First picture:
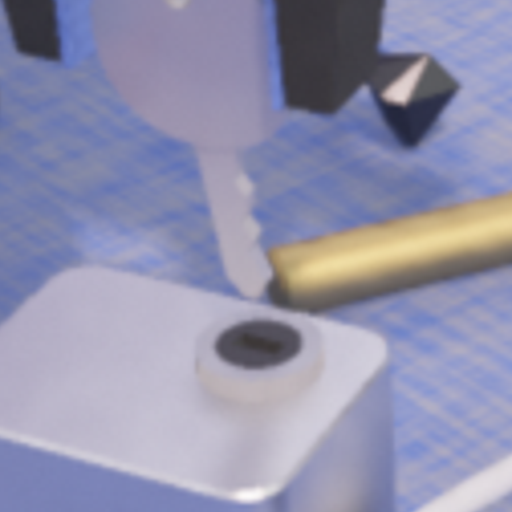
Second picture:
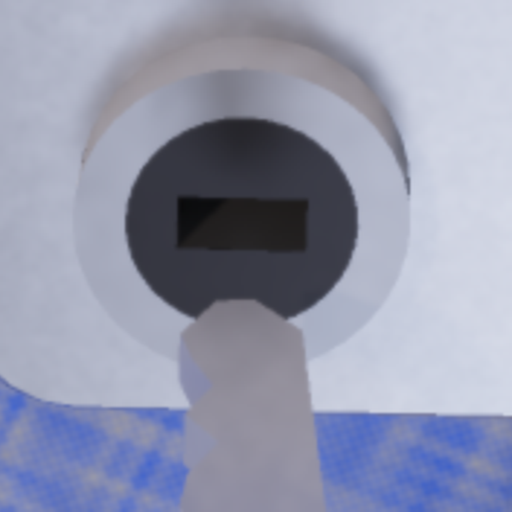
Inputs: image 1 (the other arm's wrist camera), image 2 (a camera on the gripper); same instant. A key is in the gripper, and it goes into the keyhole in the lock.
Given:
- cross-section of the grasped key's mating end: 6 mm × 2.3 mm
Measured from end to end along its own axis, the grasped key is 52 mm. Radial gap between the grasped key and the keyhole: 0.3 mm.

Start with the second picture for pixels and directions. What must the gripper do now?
Tilt the key's tail end 5° left and 7° to the far side, pivoting on its leading end. Then slide it straight in.
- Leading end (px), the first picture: (255, 292)
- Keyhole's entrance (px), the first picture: (258, 344)
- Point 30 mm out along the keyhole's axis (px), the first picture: (244, 147)
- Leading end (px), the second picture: (235, 323)
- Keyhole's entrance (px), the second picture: (242, 223)
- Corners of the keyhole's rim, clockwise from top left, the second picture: (177, 195), (308, 199), (306, 251), (176, 248)
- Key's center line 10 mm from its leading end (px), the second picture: (243, 439)
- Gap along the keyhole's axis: 8 mm
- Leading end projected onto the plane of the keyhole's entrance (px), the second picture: (243, 227)
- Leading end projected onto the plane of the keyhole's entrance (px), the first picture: (259, 343)
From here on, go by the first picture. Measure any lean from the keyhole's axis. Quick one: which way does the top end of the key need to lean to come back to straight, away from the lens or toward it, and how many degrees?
Away from the lens, 3°
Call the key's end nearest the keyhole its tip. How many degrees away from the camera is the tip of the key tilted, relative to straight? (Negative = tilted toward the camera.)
3°
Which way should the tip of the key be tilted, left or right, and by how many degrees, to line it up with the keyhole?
Left, 8 degrees
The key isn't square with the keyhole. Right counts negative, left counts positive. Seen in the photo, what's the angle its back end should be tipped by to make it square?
-8°
